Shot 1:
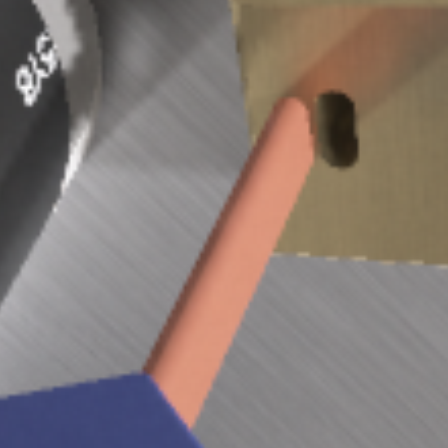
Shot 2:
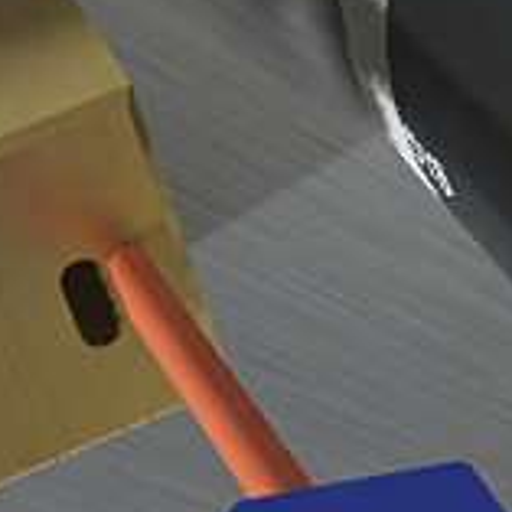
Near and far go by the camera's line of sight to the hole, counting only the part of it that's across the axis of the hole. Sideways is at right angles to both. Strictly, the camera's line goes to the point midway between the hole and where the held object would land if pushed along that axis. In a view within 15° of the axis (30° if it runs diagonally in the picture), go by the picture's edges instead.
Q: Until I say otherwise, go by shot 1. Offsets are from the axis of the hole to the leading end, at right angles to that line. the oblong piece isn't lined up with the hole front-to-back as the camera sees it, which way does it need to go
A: forward, toward the camera

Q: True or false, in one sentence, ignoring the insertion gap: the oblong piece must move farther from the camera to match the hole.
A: False, it must not move farther from the camera.

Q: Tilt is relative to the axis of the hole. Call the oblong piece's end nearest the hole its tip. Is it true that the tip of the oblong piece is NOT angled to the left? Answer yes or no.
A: yes

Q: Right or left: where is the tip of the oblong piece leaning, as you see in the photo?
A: right

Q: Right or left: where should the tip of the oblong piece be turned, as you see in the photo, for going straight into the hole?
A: left

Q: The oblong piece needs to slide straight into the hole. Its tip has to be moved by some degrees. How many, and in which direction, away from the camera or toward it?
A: 2.3 degrees, away from the camera.

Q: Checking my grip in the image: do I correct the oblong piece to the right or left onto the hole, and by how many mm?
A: Right, 3.1 mm

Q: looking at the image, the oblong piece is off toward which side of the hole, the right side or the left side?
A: the left side
